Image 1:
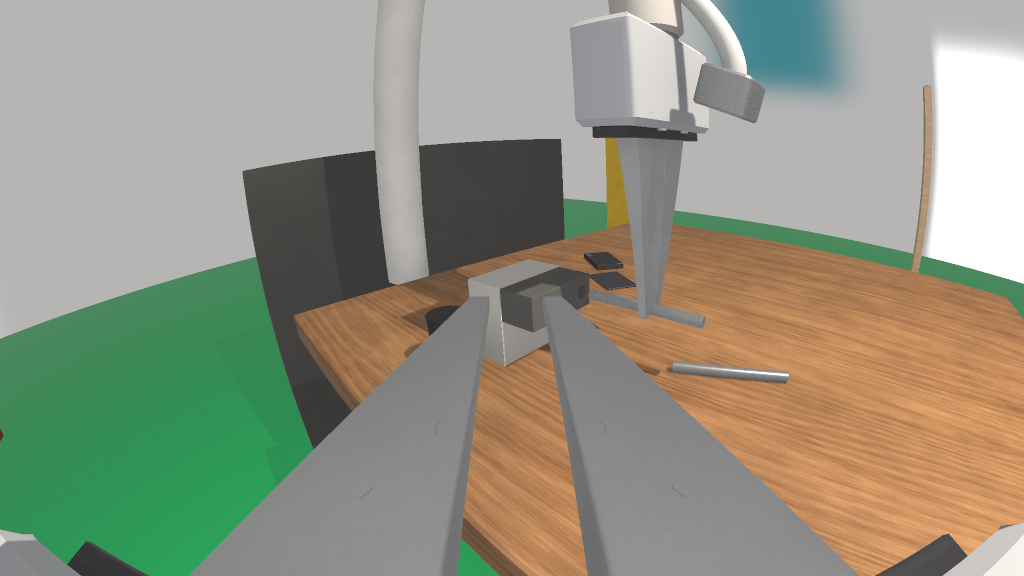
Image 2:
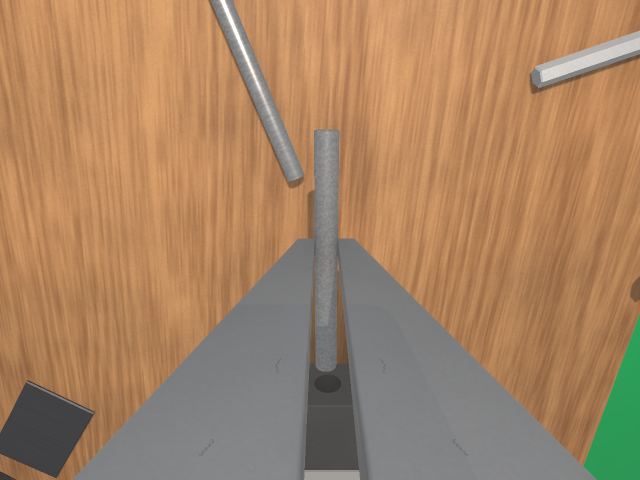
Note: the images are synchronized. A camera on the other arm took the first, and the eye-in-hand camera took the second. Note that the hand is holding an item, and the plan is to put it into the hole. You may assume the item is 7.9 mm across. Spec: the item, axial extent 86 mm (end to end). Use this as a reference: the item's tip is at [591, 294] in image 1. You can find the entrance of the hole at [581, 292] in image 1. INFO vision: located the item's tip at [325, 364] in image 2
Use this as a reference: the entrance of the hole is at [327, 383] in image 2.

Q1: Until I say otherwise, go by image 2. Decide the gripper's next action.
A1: It's lined up and straight, so slide it straight in.
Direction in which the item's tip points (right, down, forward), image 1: [-0.71, -0.19, 0.68]
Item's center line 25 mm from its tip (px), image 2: [326, 305]
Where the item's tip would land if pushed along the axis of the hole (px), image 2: [325, 383]
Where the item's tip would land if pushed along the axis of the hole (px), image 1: [582, 291]
